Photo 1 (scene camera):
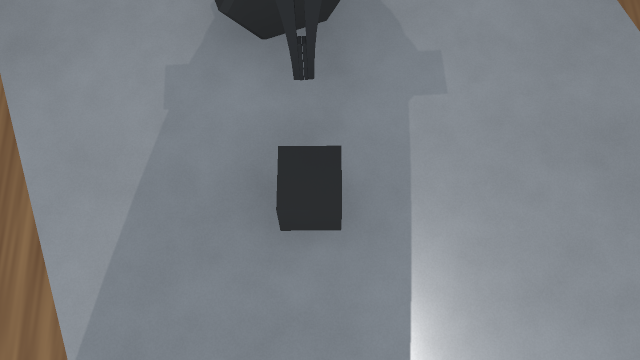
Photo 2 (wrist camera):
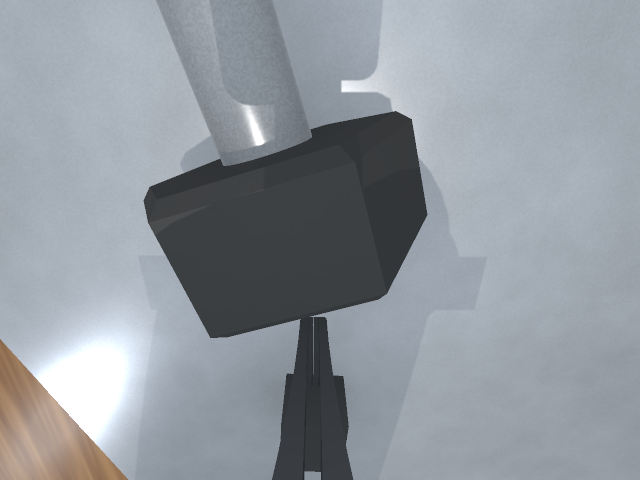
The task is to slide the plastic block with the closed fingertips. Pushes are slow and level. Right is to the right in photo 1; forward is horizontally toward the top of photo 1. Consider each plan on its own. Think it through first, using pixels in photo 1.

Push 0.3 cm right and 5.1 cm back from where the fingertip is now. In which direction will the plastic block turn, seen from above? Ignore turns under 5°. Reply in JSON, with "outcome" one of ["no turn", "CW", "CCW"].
Center of mass: (310, 189)
Path: (303, 76) to (309, 170)
The line of the push goes through the center of mass.
That leaves almost no lever to turn it.
Answer: {"outcome": "no turn"}

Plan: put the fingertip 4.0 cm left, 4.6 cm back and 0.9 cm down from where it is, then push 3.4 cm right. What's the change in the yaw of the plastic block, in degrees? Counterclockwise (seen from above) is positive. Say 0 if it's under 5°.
Center of mass: (310, 189)
Path: (218, 169) to (291, 169)
Looking along the push, its line passes 1.3 cm left of the center of mass.
Pushing on the left turns it clockwise.
Answer: -19

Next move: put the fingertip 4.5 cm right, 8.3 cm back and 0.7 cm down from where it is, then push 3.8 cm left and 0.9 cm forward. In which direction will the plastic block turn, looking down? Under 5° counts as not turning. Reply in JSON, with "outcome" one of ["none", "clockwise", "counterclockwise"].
Center of mass: (310, 189)
Path: (403, 241) to (317, 223)
Looking along the push, its line passes 1.4 cm left of the center of mass.
Pushing on the left turns it clockwise.
Answer: {"outcome": "clockwise"}
